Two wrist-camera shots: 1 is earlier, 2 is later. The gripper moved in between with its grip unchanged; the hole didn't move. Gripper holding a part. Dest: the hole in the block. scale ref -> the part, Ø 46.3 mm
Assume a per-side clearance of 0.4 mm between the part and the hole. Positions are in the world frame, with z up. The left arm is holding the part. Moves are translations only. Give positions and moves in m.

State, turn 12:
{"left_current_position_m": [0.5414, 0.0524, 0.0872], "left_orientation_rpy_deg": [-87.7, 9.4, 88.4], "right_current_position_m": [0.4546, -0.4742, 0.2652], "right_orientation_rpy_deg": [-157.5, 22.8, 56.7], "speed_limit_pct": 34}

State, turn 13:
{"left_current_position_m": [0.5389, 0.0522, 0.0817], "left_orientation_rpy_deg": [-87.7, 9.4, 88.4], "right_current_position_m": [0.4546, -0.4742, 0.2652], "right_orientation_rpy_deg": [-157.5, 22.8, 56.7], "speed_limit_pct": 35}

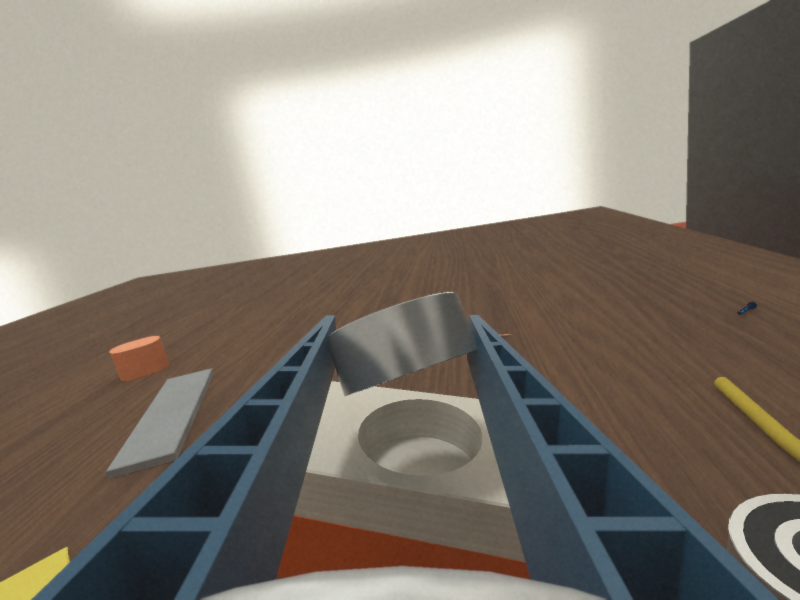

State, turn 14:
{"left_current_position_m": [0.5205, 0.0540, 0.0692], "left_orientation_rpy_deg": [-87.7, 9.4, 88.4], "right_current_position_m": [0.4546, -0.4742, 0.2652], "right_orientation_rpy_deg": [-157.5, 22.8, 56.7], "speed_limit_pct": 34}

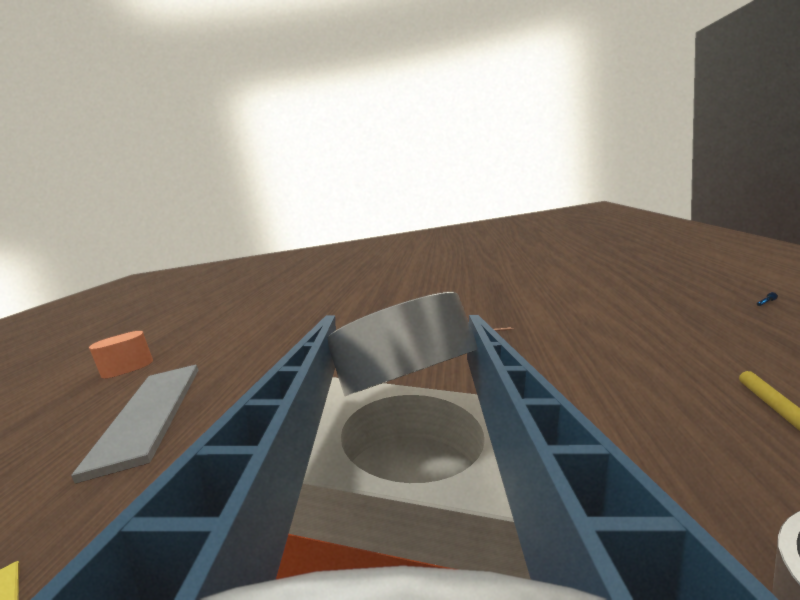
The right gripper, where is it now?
[0.4546, -0.4742, 0.2652]
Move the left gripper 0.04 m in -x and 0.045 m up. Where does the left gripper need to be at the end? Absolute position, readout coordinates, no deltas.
[0.4805, 0.0540, 0.1142]
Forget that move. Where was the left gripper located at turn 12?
[0.5414, 0.0524, 0.0872]
